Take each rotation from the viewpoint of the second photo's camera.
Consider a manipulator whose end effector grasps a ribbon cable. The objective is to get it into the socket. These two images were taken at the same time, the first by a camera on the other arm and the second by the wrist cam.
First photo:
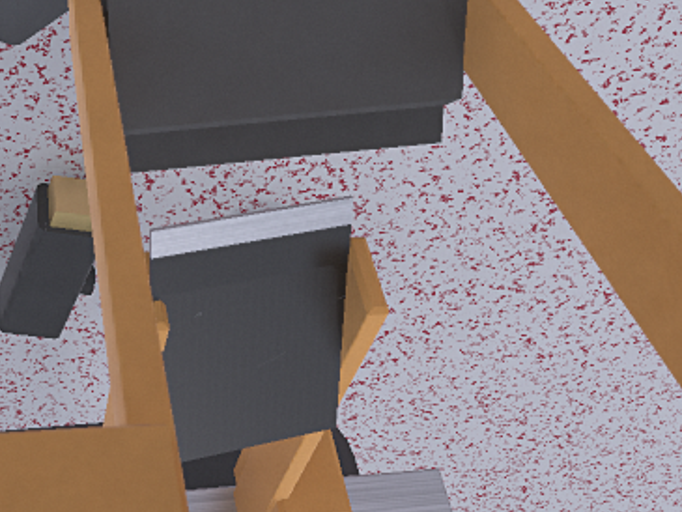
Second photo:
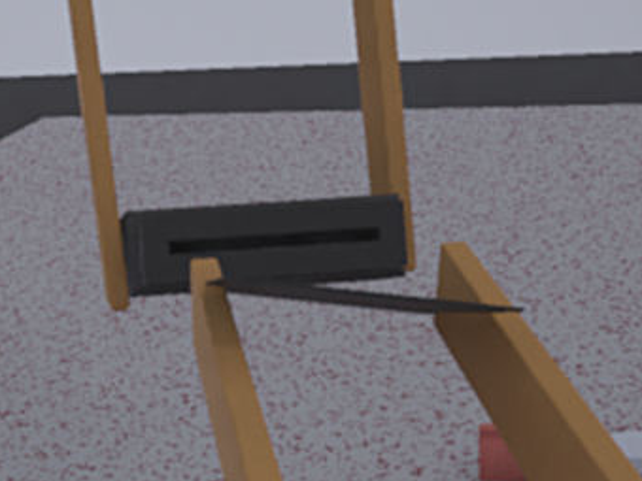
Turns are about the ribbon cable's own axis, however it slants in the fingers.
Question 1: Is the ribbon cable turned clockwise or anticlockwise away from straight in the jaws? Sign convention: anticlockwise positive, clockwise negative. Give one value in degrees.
-10

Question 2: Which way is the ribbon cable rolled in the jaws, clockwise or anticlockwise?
Clockwise

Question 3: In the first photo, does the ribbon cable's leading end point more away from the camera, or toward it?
Toward

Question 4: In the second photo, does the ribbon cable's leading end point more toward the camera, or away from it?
Away
